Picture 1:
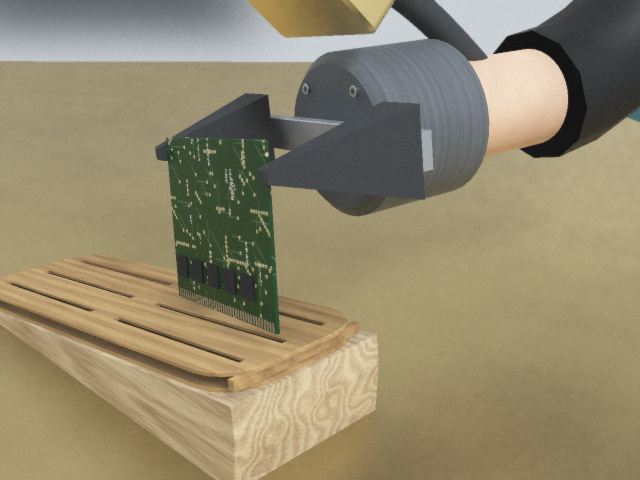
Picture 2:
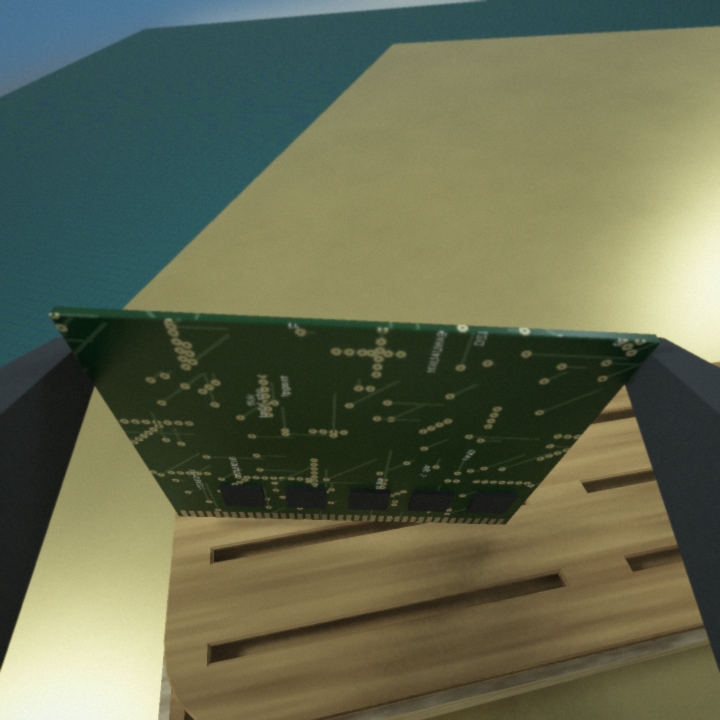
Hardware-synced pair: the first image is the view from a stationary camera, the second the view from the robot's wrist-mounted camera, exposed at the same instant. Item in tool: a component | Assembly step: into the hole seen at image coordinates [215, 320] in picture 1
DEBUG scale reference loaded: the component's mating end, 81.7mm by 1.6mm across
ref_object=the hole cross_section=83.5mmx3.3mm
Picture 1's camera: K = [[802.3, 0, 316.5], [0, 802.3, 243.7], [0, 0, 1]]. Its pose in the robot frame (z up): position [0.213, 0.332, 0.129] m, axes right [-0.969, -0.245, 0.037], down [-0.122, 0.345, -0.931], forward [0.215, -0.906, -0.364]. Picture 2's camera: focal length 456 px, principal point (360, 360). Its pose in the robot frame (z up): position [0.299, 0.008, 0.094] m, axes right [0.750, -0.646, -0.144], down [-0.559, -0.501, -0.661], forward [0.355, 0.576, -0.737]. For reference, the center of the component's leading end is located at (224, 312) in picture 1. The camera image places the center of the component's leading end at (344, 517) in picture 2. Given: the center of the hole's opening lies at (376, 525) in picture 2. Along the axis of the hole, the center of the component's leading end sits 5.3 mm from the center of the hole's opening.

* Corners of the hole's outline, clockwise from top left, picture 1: (153, 304), (160, 302), (287, 339), (281, 342)
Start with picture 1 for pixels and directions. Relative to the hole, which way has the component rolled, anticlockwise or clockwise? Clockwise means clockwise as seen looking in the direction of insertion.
Clockwise
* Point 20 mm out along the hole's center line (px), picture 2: (380, 487)
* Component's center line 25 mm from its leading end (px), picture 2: (349, 473)
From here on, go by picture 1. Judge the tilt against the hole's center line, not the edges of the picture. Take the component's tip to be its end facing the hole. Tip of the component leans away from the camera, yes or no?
No
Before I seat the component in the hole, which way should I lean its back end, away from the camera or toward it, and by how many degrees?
Toward the camera, by 4 degrees.
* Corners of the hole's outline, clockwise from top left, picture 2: (213, 548), (521, 492), (527, 503), (213, 562)
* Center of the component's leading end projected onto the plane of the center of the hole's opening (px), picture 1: (225, 325)
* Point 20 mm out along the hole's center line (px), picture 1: (209, 274)
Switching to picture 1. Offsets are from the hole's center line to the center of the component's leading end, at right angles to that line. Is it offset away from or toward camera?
Toward
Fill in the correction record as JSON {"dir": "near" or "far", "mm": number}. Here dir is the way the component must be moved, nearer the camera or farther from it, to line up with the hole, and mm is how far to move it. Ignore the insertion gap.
{"dir": "far", "mm": 7}
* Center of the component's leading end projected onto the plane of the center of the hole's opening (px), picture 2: (345, 526)
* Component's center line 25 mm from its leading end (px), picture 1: (220, 252)
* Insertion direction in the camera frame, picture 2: [-0.02, 0.69, 0.72]
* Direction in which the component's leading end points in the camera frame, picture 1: [0.05, 0.98, 0.18]
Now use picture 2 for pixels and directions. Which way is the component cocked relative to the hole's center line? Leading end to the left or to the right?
Left
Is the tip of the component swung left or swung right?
It's swung left.
